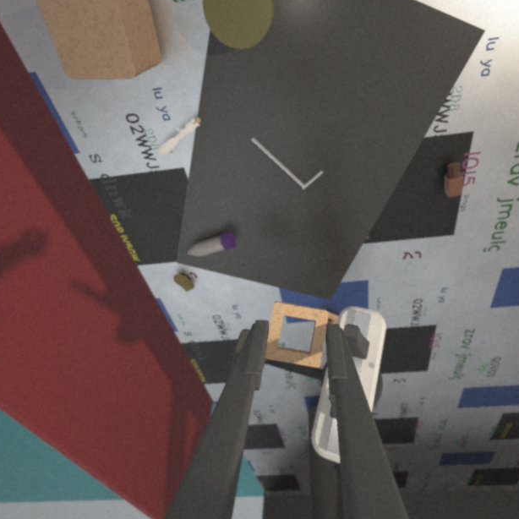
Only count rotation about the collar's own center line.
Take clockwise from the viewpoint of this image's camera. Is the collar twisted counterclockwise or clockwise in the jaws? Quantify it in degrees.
clockwise, 7°
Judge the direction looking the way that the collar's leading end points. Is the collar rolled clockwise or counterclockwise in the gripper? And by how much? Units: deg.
clockwise, 7°
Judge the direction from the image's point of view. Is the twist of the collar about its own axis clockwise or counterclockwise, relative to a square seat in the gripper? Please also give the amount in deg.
clockwise, 7°
